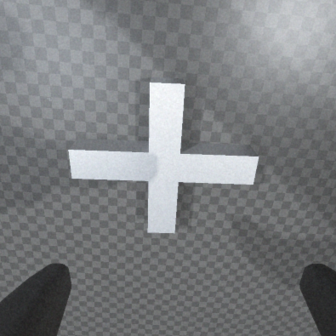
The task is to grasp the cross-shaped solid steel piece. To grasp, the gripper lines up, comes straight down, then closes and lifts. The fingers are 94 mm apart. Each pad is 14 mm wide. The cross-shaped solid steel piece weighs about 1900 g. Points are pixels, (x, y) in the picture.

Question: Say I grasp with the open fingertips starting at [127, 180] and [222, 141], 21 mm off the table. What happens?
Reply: A finger hits the cross-shaped solid steel piece on the way in.
